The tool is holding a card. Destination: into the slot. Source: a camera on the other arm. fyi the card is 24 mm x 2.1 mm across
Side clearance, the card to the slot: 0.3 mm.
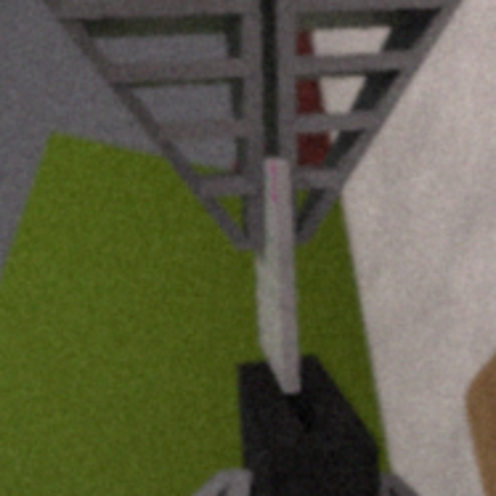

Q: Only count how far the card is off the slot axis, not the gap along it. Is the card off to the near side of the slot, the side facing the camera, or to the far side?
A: far
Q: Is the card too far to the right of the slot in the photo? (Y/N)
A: N
